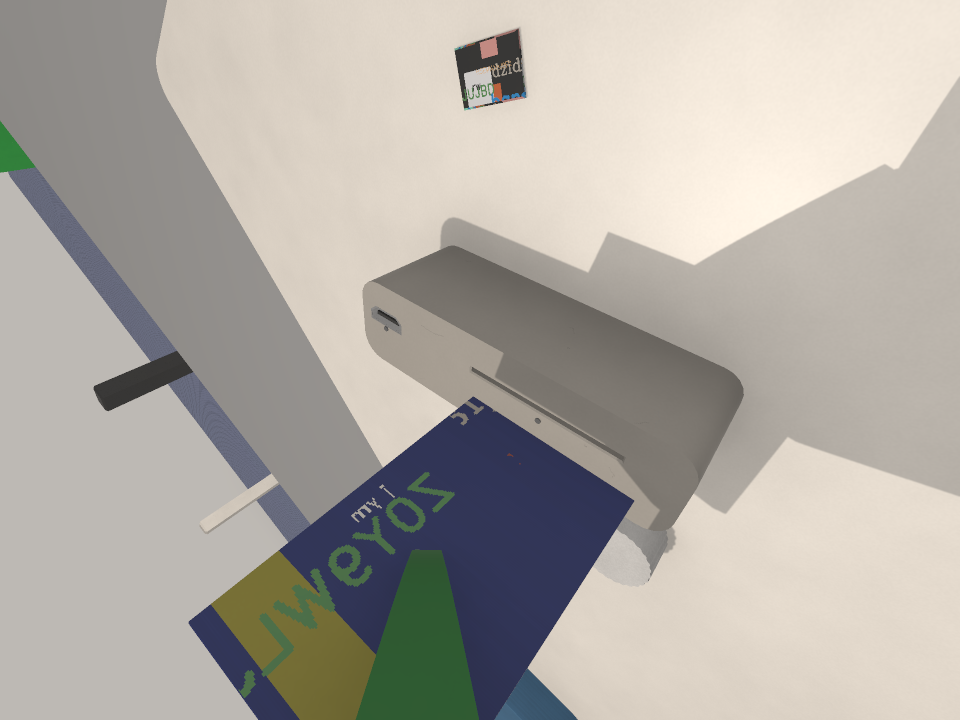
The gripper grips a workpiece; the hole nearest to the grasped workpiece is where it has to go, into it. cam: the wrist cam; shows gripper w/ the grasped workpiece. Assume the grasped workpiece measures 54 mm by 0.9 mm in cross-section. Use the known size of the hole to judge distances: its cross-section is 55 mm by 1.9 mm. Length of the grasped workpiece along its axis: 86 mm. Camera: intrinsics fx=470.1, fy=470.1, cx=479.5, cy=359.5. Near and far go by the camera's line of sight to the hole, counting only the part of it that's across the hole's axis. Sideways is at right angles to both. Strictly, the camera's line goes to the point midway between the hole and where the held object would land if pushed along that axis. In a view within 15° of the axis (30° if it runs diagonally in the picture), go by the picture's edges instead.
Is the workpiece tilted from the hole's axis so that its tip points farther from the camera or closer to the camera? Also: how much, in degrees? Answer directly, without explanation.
0°
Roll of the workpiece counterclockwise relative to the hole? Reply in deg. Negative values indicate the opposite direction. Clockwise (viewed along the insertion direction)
-1
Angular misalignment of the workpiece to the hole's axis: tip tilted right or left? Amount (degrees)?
0°
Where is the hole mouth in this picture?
x=540, y=410
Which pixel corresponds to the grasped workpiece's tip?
x=546, y=444
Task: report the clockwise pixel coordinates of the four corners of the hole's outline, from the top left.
x=472, y=368, x=621, y=456, x=620, y=461, x=471, y=372
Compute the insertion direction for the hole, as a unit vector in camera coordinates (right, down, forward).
[0.62, -0.45, 0.64]
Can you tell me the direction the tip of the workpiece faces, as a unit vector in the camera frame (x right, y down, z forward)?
[0.62, -0.45, 0.64]
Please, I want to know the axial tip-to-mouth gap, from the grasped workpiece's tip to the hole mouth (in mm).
9.9 mm
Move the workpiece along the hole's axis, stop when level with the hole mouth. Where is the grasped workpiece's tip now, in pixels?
x=564, y=425
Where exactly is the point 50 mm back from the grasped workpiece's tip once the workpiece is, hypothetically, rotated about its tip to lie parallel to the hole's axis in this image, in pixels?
x=423, y=576
